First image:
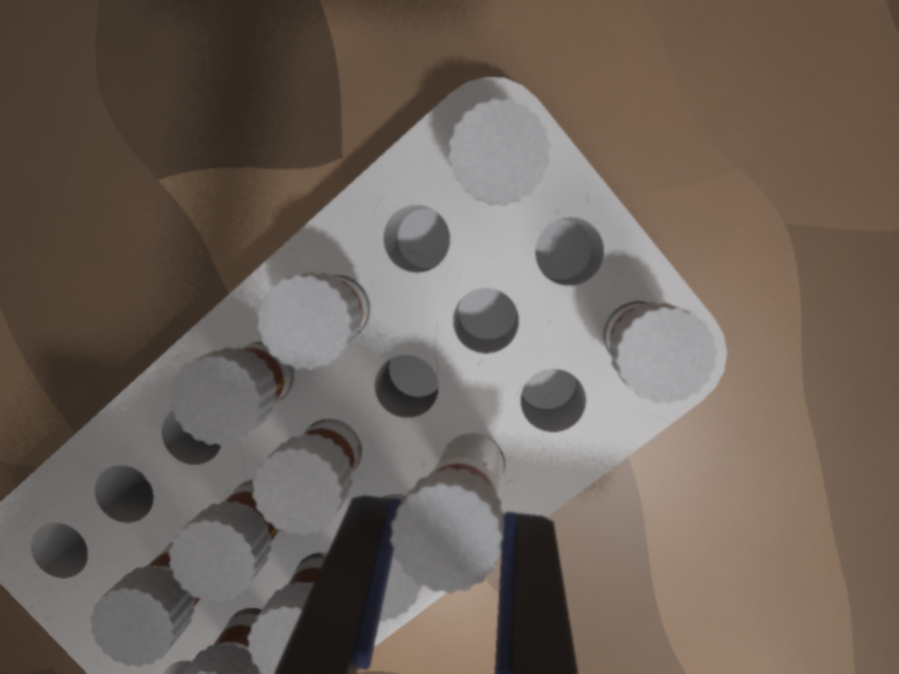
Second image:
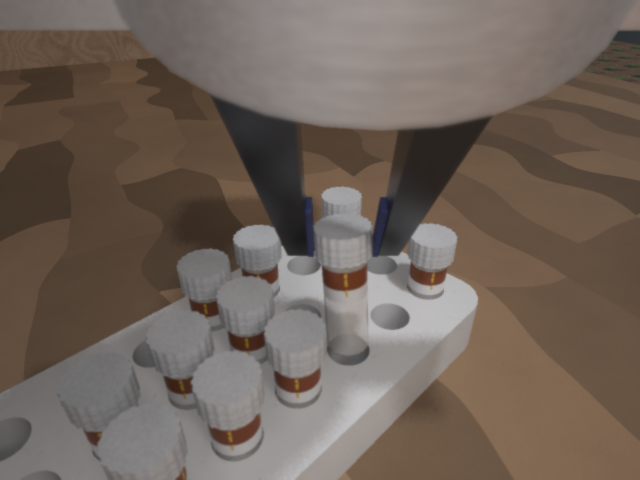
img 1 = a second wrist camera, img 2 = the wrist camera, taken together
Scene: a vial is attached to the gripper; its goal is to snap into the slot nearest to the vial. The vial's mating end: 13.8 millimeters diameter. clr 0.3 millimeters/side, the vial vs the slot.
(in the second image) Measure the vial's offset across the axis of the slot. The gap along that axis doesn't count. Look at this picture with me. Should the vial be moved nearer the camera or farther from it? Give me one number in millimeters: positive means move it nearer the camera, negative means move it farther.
+0.7 mm

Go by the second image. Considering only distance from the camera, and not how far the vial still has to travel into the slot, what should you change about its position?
Move it closer to the camera

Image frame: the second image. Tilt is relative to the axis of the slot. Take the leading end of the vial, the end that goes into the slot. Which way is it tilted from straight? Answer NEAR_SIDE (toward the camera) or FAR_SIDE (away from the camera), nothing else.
NEAR_SIDE

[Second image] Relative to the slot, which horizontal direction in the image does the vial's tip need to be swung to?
Left

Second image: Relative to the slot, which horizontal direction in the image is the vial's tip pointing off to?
Right
